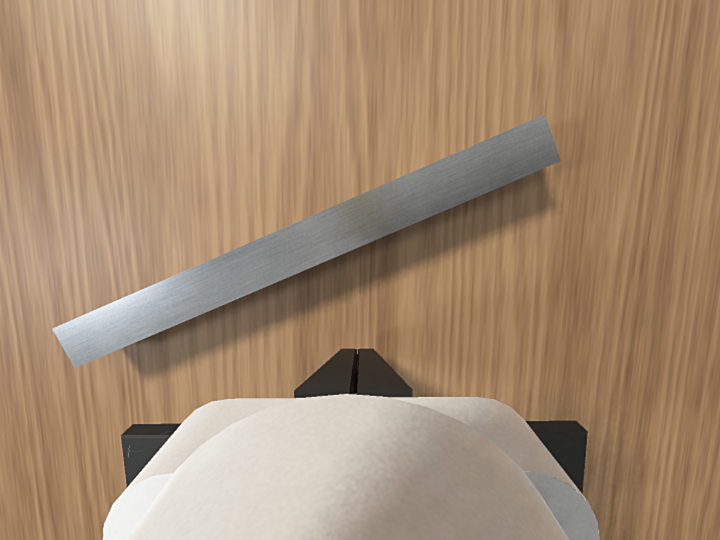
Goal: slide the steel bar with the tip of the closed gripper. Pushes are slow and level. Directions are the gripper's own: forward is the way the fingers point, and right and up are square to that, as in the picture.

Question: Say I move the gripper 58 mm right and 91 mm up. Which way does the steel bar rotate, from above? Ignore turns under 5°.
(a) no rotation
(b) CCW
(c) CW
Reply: b

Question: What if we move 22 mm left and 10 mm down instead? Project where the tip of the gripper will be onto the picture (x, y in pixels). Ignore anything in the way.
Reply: [309, 379]

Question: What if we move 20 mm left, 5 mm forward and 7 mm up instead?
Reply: [312, 340]

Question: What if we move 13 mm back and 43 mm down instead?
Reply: [358, 465]
